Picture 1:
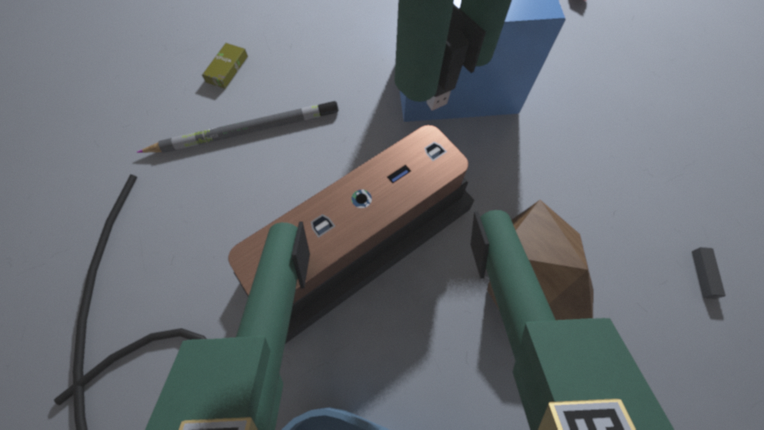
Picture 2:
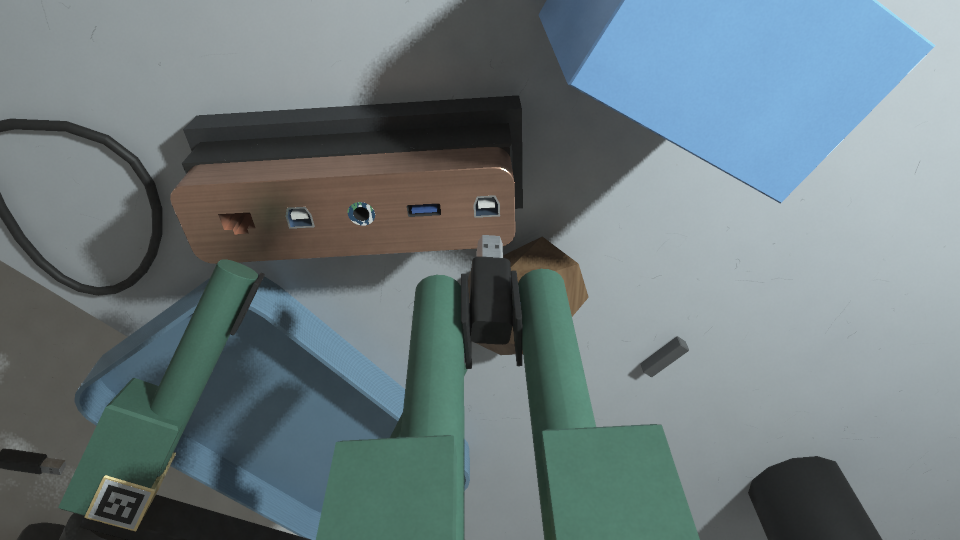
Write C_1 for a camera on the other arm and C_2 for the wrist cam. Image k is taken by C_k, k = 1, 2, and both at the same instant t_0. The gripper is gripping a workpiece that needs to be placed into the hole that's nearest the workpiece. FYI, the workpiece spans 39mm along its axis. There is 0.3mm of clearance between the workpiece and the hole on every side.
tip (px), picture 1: [435, 101]
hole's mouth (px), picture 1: [434, 150]
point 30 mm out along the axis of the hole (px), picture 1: [442, 115]
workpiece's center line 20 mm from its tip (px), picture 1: [442, 73]
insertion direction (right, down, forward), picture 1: [0.00, 0.40, 0.92]
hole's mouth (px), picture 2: [486, 206]
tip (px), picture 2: [489, 243]
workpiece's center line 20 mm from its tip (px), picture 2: [490, 286]
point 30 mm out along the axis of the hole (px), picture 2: [489, 252]
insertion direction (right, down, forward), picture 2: [-0.02, -0.61, 0.80]
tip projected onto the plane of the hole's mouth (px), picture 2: [486, 192]
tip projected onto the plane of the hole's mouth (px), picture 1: [427, 142]
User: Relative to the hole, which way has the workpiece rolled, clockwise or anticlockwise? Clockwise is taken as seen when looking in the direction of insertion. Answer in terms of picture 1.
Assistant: clockwise
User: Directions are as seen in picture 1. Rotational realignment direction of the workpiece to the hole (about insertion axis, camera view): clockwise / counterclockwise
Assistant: counterclockwise
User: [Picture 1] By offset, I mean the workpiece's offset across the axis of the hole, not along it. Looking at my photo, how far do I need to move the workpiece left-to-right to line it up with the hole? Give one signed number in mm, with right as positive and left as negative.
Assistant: +4.4 mm
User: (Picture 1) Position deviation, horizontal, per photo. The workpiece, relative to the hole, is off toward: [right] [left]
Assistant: Left
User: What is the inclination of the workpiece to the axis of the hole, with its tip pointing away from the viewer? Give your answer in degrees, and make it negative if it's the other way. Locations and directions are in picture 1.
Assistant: +5
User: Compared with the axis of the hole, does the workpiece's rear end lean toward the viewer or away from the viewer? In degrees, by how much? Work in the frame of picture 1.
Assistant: toward, 5°
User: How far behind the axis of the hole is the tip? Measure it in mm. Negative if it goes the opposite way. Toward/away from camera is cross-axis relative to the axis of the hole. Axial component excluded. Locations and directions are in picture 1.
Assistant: +4.1
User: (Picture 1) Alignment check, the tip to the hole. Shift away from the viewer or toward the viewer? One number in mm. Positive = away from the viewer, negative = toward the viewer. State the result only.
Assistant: -4.1
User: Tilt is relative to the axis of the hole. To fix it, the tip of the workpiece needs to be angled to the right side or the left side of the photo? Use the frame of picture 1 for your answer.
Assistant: It needs to be angled to the right side.
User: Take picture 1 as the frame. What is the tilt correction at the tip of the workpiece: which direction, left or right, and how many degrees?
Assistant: Right, 3°
